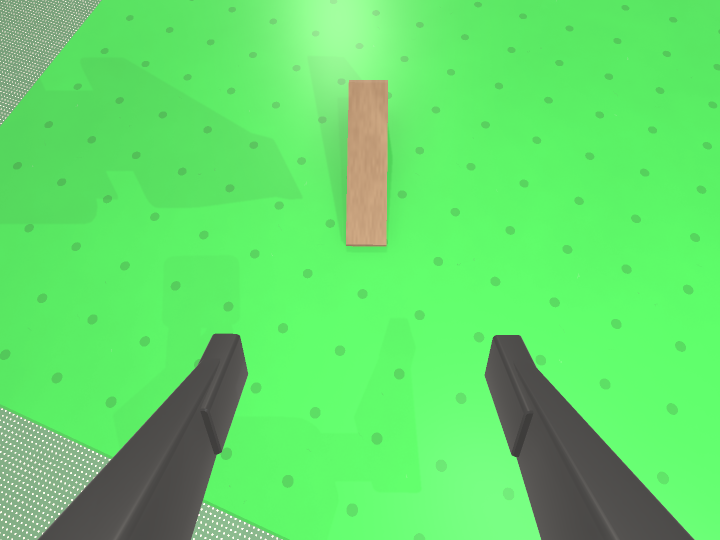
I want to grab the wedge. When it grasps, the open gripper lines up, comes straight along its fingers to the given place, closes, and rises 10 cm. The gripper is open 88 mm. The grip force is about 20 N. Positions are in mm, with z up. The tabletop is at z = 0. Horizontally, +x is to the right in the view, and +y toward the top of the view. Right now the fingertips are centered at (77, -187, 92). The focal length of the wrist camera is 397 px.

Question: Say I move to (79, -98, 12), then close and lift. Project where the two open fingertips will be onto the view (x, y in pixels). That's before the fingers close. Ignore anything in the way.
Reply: (298, 225) and (439, 225)

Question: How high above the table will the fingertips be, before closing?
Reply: 12 mm

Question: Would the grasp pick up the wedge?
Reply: No

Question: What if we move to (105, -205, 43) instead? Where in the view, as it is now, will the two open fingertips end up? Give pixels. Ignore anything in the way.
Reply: (332, 406) and (523, 407)

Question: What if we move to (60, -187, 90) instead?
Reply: (200, 355) and (439, 357)

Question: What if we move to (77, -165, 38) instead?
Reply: (279, 323) and (452, 323)

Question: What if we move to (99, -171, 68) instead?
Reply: (315, 322) and (519, 323)

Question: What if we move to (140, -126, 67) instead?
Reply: (407, 228) and (596, 228)

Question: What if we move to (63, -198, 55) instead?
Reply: (236, 389) and (435, 390)

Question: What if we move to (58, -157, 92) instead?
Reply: (205, 274) and (431, 275)
